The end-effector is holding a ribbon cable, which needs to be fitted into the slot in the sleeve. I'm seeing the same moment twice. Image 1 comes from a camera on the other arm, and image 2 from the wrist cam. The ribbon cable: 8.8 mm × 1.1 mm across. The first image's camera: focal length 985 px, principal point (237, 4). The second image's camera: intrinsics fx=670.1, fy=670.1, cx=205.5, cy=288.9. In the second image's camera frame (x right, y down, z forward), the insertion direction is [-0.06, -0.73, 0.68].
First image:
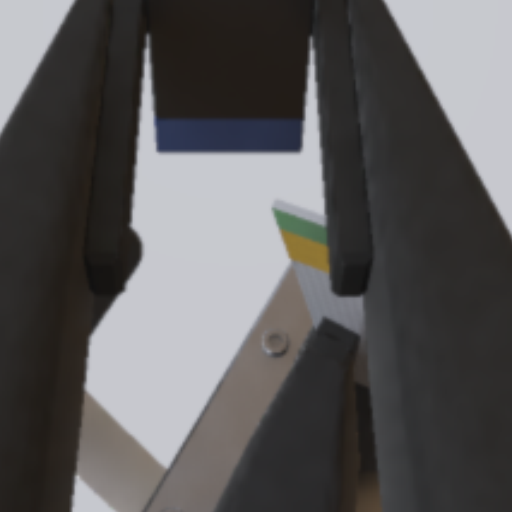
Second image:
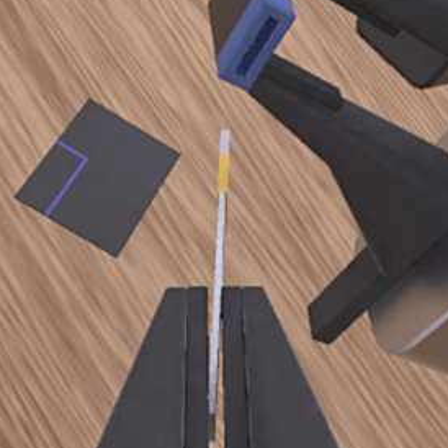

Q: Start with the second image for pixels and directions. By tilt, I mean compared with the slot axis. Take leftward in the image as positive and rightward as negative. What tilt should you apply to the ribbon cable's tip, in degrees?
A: 9°
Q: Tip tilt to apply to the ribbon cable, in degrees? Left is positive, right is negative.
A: +9°
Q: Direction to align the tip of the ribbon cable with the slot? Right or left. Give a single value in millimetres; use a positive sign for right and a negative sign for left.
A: 6.6
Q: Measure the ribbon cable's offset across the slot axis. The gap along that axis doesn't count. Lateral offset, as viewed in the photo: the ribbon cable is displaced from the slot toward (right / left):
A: Left
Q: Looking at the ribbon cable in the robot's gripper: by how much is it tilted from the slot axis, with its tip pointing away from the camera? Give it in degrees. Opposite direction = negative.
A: -10
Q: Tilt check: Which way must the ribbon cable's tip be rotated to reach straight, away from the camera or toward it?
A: The tip must be rotated 10° away from the camera.
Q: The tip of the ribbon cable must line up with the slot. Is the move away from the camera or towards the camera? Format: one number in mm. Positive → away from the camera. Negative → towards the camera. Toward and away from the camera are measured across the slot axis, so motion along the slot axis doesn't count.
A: -5.4
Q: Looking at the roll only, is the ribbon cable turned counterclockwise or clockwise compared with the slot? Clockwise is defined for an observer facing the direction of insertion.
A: counterclockwise
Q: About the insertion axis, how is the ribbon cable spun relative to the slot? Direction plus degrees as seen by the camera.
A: CCW 30°
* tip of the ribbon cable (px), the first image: (310, 215)
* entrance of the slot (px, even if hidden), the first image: (229, 132)
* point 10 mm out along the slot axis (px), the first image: (228, 198)
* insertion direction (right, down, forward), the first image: [0.01, -0.73, -0.69]
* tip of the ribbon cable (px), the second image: (225, 154)
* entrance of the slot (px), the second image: (256, 49)
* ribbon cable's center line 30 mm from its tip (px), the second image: (215, 362)
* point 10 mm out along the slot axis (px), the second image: (264, 86)
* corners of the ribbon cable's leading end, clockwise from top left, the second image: (220, 129), (229, 130), (228, 176), (220, 176)
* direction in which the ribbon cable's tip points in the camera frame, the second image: [0.05, -0.86, 0.51]
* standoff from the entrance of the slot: 15.2 mm
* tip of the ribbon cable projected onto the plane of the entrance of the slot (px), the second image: (216, 92)
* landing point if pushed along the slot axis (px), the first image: (320, 119)
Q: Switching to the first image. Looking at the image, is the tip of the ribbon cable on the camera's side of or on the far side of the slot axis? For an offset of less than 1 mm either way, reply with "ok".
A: far side
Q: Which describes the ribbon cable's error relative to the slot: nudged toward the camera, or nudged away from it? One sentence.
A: It's nudged away from the camera.
